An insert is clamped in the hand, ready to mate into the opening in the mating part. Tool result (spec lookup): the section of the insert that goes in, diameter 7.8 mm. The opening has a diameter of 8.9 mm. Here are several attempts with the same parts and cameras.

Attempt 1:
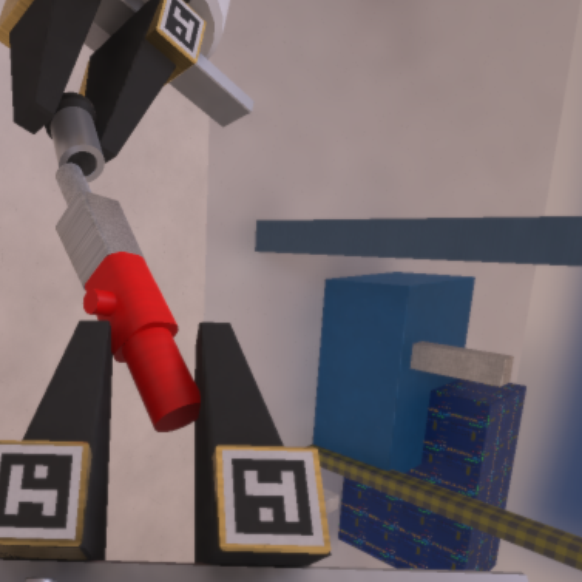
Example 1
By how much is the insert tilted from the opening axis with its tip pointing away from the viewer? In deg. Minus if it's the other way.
-3
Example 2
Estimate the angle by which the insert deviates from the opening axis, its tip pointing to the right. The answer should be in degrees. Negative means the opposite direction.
-8
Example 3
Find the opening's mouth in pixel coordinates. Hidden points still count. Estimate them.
[81, 164]

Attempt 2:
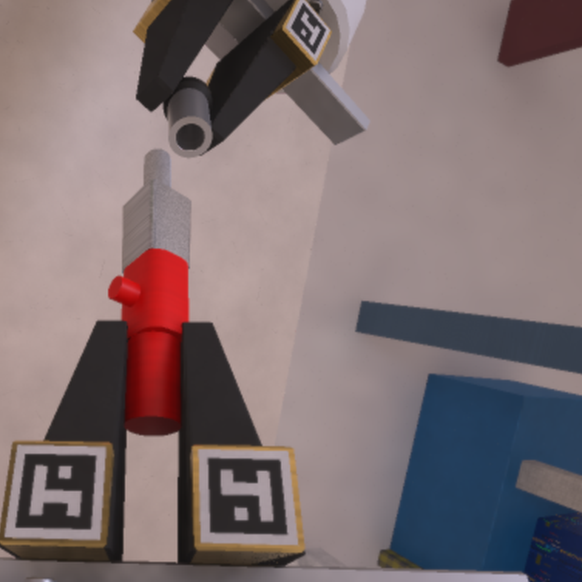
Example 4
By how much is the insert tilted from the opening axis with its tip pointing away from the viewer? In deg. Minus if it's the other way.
-11
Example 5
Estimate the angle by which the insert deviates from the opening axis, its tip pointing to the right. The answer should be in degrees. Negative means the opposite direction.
+2
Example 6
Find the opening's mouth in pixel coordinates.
[190, 137]

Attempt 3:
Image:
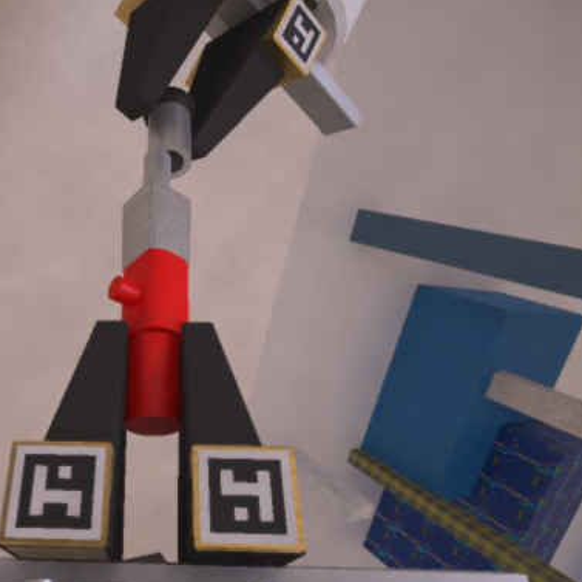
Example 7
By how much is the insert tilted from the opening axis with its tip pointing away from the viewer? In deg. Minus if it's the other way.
0
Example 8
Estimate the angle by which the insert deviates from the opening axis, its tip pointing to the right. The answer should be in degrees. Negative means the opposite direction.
0
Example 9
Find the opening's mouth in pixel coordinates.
[169, 162]

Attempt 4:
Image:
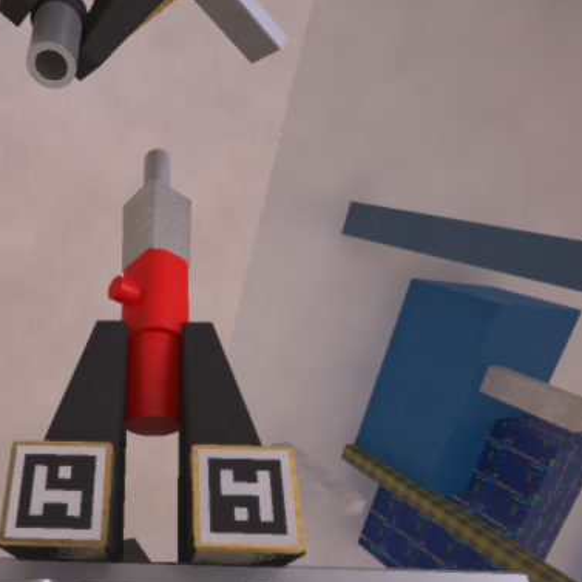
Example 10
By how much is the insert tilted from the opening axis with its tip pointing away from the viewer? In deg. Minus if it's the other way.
0
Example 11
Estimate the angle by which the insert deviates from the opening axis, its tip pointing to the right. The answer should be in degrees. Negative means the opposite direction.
0
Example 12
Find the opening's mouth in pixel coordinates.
[51, 66]

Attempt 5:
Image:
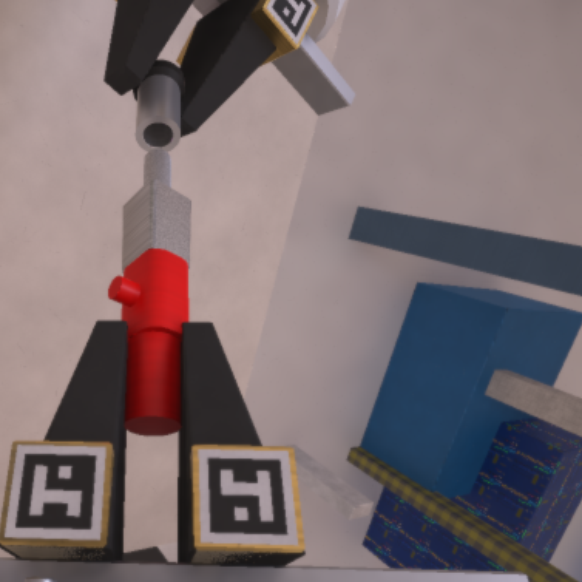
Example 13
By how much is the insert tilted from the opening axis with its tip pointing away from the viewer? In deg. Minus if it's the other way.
0
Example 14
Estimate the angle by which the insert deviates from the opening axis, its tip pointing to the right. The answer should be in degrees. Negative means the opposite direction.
0
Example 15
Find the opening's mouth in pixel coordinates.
[158, 135]

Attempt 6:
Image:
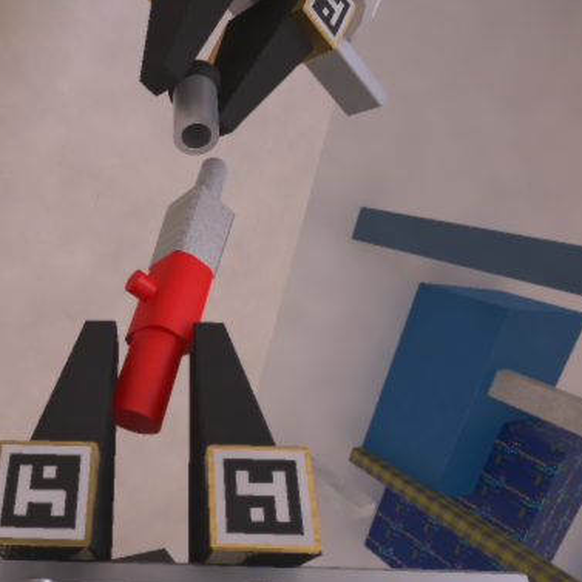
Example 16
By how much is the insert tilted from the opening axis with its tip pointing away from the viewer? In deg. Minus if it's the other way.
+3
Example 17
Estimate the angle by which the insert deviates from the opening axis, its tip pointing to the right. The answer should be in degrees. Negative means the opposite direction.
+14
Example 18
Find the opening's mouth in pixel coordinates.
[196, 136]

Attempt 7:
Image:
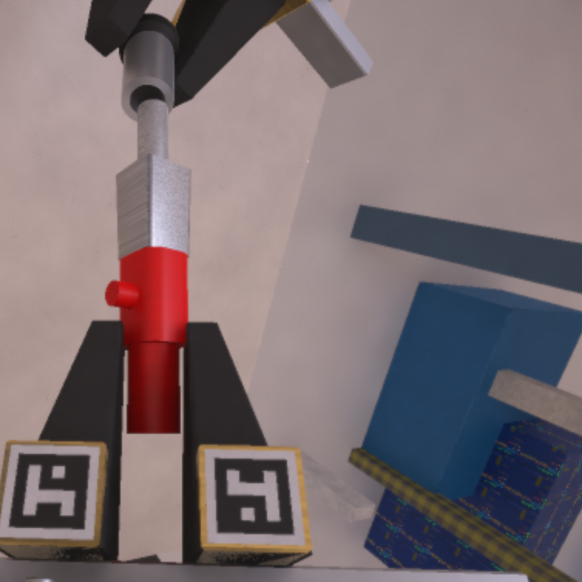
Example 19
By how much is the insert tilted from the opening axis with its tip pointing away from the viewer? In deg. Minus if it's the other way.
-19
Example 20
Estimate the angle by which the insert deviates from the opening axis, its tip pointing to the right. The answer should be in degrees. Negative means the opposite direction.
-2
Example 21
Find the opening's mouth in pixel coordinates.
[147, 101]

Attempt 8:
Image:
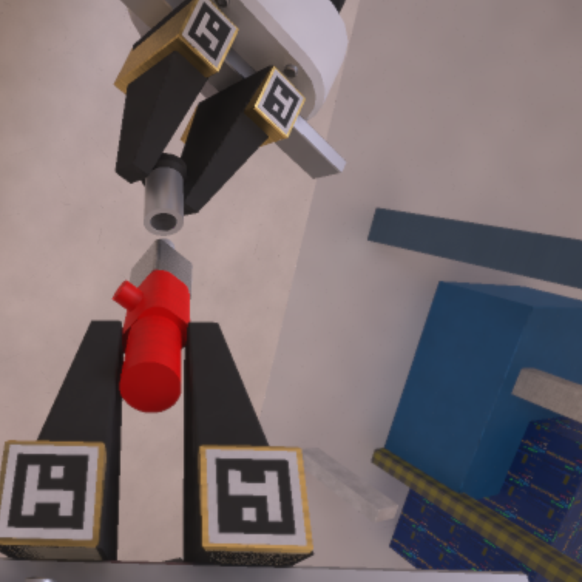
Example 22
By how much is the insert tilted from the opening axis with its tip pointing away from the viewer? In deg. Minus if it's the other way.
+31
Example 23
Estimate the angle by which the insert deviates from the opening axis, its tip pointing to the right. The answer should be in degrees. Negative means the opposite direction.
+2
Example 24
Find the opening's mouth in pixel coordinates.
[163, 222]
